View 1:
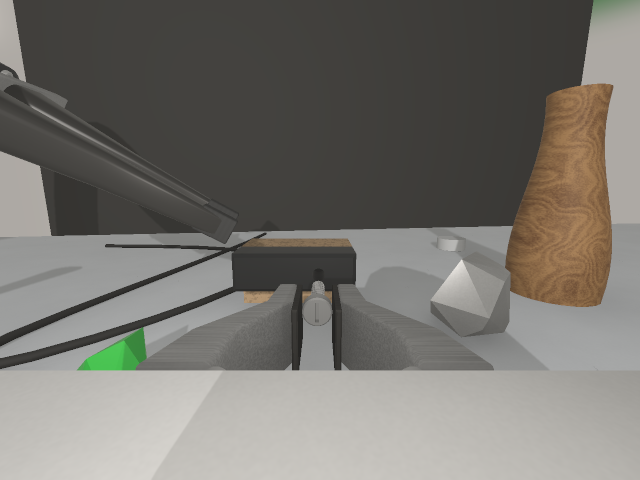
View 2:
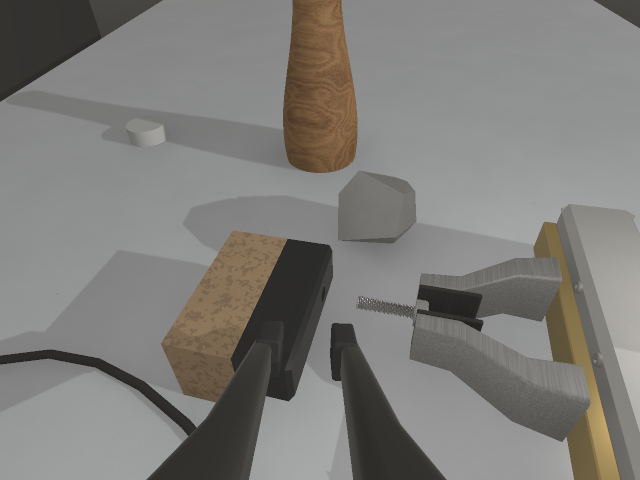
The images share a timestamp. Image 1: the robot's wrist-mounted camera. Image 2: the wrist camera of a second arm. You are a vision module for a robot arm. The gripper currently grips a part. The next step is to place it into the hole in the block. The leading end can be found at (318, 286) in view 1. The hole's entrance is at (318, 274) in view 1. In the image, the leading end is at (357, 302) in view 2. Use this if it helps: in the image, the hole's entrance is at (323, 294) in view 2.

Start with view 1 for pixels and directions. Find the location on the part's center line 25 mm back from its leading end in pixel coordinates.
(317, 308)

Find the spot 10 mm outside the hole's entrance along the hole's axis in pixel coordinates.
(318, 280)

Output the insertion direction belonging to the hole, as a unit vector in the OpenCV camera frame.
[0.00, -0.17, 0.98]

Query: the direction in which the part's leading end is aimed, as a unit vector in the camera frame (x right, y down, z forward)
[0.01, -0.18, 0.98]

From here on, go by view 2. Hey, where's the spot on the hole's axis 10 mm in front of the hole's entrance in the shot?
(346, 298)

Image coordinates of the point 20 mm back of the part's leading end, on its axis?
(405, 310)

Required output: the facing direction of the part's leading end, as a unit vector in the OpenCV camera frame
[-0.97, -0.15, 0.21]

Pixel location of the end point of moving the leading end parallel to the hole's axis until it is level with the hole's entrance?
(323, 296)

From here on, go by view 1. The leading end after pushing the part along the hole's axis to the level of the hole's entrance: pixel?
(318, 276)

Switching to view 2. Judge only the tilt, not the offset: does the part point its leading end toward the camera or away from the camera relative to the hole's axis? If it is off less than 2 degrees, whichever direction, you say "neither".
neither

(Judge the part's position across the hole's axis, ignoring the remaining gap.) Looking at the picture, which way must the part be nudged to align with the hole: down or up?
Up

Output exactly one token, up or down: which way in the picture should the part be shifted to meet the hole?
up

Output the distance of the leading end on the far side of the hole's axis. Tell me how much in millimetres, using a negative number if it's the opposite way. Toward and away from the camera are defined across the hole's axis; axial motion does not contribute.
+0.8

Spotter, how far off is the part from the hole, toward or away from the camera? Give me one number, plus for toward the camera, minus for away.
-0.8 mm
